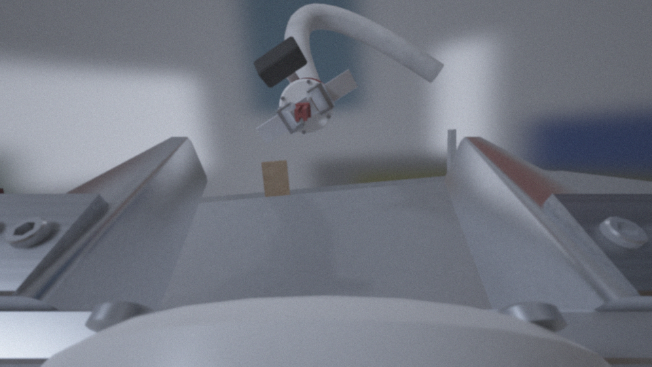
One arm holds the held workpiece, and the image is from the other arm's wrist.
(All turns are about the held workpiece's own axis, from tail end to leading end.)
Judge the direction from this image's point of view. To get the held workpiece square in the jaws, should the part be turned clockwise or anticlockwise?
anticlockwise
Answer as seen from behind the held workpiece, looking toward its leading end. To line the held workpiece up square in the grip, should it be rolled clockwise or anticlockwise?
clockwise
